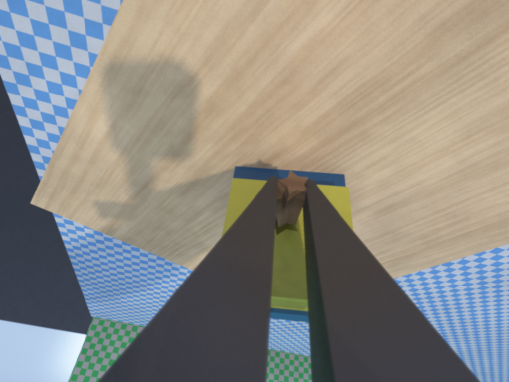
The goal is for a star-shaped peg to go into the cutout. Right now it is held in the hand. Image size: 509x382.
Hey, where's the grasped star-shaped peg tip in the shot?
(283, 216)
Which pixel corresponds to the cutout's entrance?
(283, 220)
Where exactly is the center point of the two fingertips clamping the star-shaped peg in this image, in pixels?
(290, 187)
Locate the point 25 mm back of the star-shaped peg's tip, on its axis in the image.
(294, 185)
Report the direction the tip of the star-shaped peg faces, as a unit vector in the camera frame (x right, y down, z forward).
[-0.11, 0.62, 0.78]
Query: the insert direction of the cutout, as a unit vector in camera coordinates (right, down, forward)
[0.00, 0.63, 0.78]
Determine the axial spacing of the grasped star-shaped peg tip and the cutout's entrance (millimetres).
3.2 mm
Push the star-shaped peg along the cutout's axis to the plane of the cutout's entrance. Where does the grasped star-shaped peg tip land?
(283, 219)
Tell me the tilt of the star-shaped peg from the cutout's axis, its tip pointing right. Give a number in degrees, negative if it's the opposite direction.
-6
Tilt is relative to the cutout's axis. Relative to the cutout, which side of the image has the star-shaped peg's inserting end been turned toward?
Left
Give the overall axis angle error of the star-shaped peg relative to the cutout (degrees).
6°
